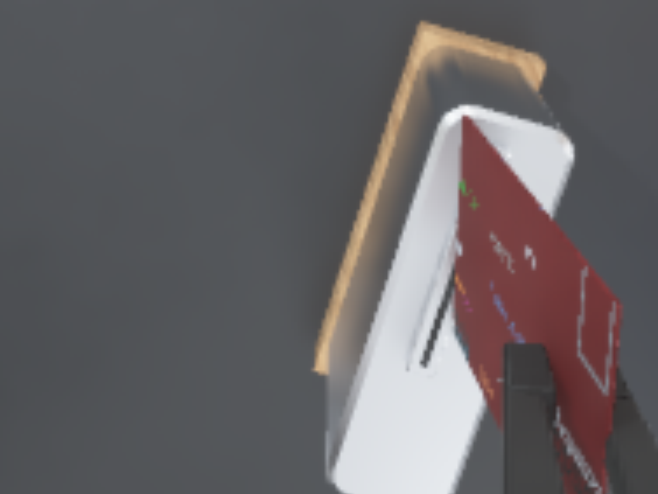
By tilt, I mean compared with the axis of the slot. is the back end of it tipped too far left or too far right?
right

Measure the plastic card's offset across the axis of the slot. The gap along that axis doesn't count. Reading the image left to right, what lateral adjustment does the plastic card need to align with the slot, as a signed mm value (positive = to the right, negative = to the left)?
-2.6 mm

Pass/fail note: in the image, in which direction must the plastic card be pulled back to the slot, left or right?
Left

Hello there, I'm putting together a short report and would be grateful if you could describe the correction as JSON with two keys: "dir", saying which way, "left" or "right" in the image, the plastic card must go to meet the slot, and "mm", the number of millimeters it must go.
{"dir": "left", "mm": 2.6}

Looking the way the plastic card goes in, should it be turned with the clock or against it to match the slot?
With it

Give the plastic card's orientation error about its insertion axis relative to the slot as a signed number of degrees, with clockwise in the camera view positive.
-15°

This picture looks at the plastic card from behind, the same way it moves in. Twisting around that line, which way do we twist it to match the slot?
Clockwise.

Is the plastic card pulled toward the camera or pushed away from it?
pulled

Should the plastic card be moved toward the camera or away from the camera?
away from the camera

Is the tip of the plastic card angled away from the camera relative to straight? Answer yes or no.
no
